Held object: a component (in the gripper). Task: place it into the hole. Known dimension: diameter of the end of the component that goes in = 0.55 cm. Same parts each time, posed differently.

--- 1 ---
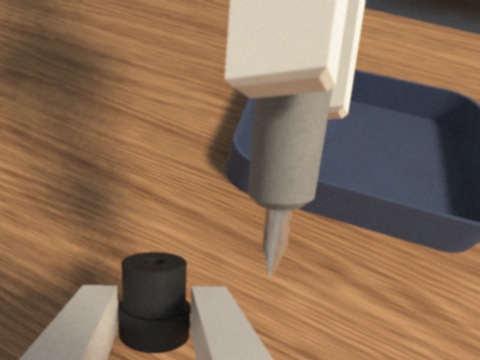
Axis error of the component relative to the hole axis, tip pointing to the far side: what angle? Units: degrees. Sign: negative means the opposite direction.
10
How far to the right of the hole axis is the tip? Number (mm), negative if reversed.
30.5
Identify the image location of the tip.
(270, 276)

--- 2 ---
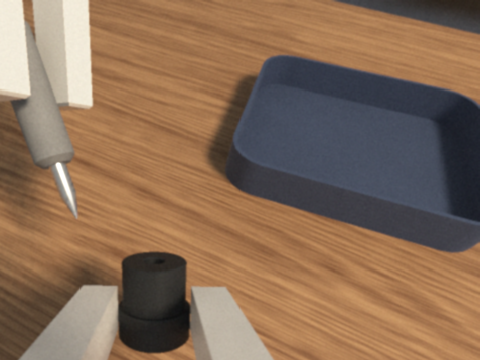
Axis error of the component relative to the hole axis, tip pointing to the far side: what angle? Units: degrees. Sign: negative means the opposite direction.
-8
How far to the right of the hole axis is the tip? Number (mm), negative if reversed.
-23.3
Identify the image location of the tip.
(77, 218)
